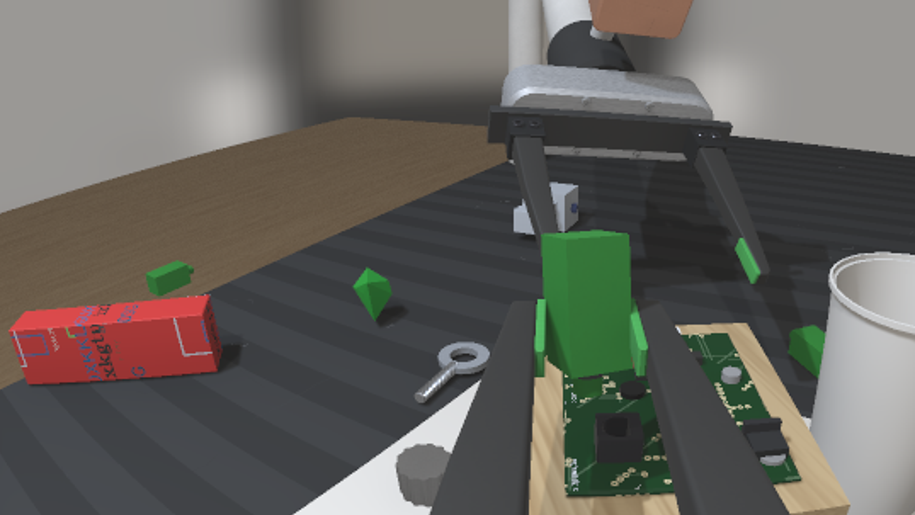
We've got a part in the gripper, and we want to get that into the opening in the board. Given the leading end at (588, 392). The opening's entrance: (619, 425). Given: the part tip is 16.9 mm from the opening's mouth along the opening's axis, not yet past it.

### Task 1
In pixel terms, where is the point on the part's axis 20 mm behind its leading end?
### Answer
(586, 305)
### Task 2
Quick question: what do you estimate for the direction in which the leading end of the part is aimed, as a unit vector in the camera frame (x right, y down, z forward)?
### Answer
[0.04, 1.00, 0.02]
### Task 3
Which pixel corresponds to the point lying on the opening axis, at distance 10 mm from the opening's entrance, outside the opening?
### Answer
(621, 393)
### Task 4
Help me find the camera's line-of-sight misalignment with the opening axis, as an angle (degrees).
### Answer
52.1
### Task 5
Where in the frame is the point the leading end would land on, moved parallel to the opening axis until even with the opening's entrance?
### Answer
(586, 449)
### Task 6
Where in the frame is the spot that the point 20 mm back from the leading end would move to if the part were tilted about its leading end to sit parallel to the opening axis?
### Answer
(591, 313)
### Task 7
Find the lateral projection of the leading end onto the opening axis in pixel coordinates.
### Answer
(622, 369)
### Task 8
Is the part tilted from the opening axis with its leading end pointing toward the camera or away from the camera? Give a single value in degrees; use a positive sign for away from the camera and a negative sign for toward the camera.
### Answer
-14.8
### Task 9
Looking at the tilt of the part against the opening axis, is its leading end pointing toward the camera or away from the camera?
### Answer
toward
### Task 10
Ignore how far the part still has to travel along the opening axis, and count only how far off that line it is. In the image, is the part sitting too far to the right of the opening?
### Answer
No
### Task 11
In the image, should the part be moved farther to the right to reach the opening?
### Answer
Yes
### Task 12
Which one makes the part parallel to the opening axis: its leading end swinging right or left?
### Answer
left
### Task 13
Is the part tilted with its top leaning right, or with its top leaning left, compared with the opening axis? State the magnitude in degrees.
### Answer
3.8° left
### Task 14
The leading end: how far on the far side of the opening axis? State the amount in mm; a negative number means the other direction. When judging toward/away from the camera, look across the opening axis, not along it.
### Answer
-9.9
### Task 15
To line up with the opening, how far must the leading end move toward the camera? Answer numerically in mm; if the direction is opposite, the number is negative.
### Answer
-9.9
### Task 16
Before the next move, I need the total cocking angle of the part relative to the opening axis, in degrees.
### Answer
15.3
